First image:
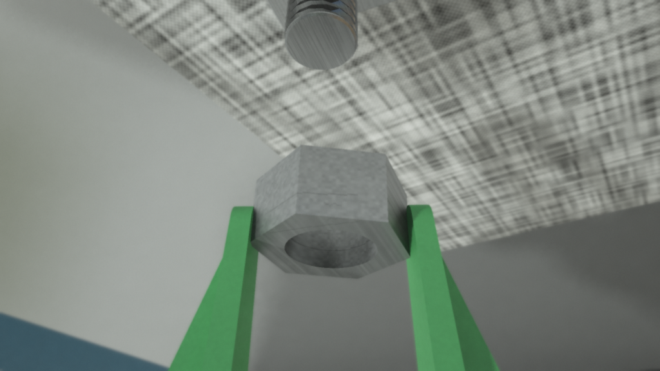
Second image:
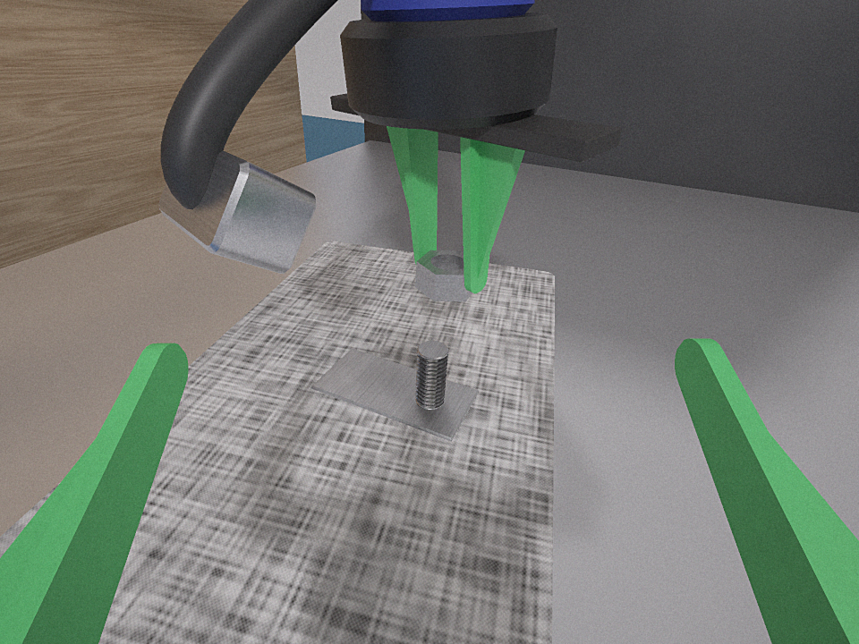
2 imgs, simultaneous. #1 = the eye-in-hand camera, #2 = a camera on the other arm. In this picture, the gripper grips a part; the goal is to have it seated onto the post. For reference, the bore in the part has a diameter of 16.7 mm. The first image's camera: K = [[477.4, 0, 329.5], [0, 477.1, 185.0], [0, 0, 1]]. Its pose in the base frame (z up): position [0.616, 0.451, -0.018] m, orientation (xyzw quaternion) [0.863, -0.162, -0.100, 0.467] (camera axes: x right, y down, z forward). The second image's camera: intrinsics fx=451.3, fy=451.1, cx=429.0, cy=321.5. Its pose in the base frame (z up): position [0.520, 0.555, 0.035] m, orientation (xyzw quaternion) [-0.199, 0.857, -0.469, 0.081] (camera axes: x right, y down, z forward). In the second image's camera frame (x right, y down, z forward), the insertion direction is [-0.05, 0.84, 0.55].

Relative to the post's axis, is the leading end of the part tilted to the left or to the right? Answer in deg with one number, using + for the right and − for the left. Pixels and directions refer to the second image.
-1
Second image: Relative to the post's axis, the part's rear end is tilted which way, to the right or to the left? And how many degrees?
1° right
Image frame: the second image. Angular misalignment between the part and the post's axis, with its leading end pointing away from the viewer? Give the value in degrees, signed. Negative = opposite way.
0
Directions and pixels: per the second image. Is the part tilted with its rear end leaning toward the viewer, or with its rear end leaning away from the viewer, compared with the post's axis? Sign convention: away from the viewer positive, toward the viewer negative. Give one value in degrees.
0
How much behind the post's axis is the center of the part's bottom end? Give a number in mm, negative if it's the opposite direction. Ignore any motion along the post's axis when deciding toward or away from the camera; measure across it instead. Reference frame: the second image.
9.1
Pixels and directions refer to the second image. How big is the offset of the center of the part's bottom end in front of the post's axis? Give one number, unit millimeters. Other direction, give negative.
-9.1
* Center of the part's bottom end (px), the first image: (332, 186)
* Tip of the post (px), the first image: (320, 44)
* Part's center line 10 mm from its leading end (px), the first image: (331, 232)
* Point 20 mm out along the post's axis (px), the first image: (317, 116)
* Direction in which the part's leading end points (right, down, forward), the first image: [0.03, -0.85, 0.53]
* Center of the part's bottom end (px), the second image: (446, 288)
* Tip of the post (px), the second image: (432, 348)
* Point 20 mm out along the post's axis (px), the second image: (435, 314)
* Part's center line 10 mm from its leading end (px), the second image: (448, 269)
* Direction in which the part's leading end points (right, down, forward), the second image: [-0.07, 0.84, 0.54]
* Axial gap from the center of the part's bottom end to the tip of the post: 29.6 mm
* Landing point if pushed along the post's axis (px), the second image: (442, 338)
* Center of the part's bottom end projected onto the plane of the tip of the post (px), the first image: (335, 77)
